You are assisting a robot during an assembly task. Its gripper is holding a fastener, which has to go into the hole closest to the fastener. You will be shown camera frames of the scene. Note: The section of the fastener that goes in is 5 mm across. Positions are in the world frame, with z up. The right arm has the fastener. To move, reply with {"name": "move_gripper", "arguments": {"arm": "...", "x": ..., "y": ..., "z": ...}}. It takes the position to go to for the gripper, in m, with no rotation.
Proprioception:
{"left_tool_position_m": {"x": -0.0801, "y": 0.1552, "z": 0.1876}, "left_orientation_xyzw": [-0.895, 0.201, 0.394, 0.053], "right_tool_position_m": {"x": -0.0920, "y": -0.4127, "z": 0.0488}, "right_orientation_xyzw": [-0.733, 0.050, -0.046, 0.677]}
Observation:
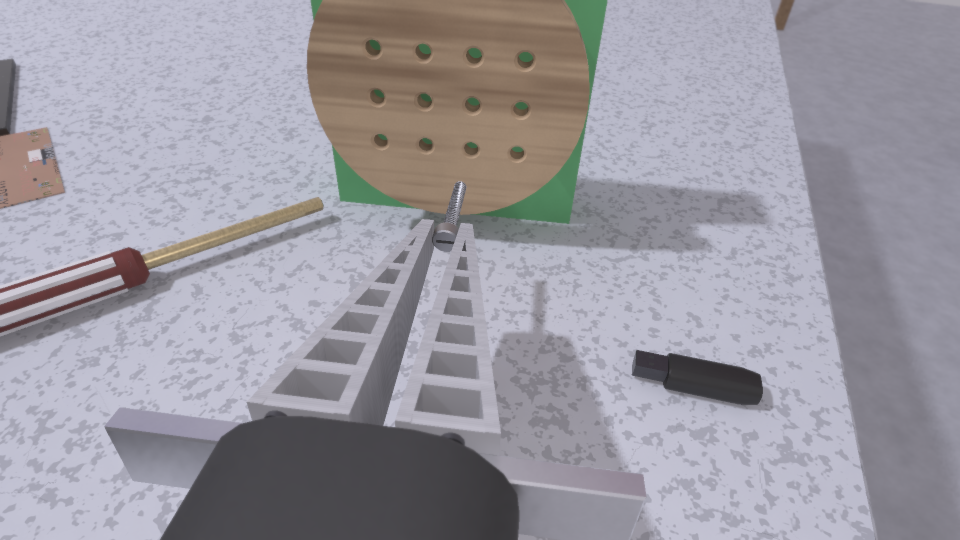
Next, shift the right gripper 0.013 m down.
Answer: {"name": "move_gripper", "arguments": {"arm": "right", "x": -0.0920, "y": -0.4127, "z": 0.0358}}
